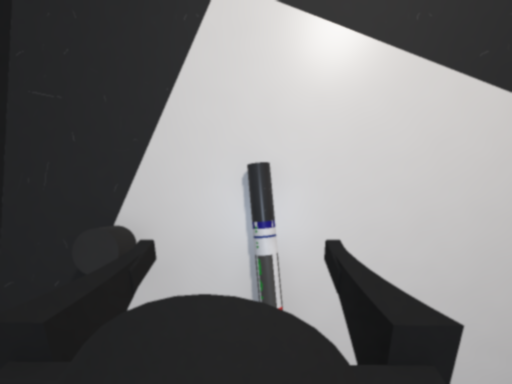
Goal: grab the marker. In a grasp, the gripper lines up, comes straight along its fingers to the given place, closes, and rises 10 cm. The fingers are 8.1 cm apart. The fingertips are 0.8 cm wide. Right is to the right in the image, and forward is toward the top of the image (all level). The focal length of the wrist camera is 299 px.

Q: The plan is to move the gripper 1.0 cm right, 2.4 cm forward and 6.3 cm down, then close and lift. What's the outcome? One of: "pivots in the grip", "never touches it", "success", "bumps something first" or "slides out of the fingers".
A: success

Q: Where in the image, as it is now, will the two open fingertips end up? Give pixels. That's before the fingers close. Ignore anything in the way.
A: [203, 201] and [320, 201]

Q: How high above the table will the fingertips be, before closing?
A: 1.0 cm

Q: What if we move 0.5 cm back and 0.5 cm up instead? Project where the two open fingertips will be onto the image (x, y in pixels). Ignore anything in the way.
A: [151, 261] and [326, 262]

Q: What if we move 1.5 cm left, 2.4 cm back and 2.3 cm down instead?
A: [142, 286] and [288, 286]

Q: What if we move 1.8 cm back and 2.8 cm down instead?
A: [172, 274] and [314, 274]

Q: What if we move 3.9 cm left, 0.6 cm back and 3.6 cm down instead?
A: [112, 251] and [246, 251]
